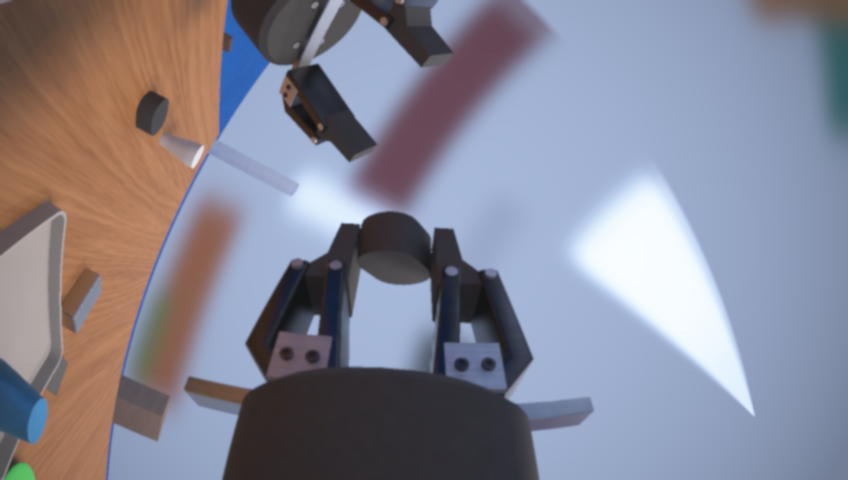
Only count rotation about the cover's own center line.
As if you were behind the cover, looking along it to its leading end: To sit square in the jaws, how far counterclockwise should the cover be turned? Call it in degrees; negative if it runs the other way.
-28
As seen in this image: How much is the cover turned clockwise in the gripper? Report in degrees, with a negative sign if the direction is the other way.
-28
